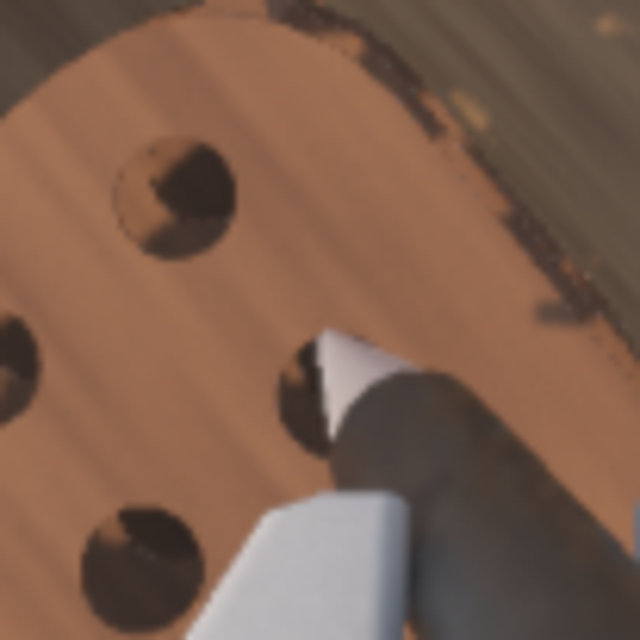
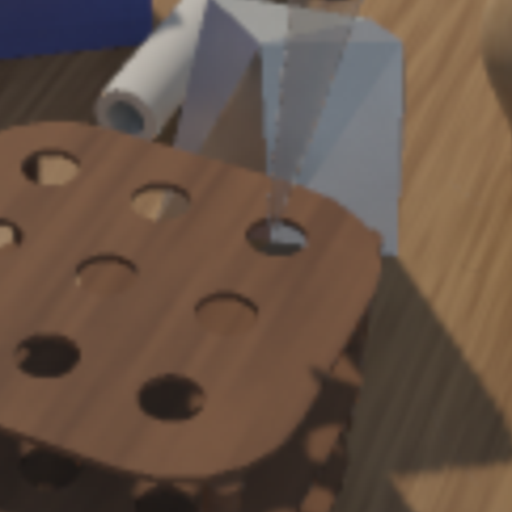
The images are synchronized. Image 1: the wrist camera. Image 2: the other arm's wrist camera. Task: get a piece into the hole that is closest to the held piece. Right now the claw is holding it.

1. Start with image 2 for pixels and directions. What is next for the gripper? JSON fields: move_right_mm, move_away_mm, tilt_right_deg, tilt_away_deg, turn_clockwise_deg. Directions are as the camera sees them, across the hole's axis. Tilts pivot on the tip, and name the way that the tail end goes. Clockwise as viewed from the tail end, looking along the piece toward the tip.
{"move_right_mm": -5.2, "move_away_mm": -3.0, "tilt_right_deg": -5, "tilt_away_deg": 7, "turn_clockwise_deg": 0}
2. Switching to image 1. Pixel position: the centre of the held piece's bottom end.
(331, 342)
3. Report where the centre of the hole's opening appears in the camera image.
(338, 397)
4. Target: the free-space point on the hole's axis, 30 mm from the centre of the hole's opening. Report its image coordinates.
(318, 484)
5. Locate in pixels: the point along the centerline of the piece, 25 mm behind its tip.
(376, 404)
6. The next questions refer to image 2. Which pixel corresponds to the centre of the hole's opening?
(226, 313)
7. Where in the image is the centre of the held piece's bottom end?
(272, 224)
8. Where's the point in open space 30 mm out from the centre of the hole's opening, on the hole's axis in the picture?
(240, 137)
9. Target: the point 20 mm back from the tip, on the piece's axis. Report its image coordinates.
(298, 115)
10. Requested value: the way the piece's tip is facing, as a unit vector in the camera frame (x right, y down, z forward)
[-0.08, 0.55, 0.83]
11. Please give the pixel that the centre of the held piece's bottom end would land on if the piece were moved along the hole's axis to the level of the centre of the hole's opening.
(265, 302)
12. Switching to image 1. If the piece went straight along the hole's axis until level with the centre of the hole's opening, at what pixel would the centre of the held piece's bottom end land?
(339, 311)
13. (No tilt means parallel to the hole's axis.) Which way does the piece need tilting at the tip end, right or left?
Right
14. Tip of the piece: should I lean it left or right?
Right.
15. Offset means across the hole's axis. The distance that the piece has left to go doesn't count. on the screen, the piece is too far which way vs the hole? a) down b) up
b
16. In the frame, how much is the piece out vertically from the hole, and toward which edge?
6.0 mm, toward the top edge
